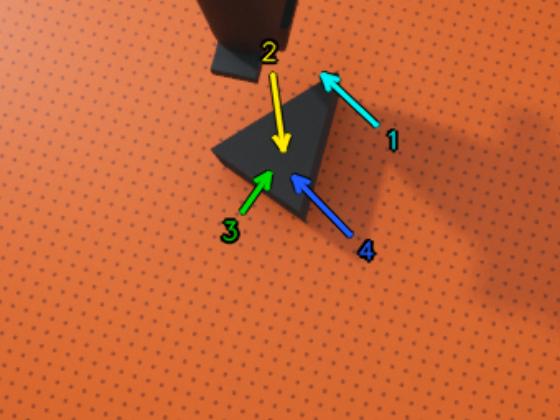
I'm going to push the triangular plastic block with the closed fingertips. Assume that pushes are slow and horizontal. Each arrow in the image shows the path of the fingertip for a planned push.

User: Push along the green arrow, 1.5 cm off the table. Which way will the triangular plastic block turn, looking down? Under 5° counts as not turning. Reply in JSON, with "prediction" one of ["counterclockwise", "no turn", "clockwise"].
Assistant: {"prediction": "no turn"}
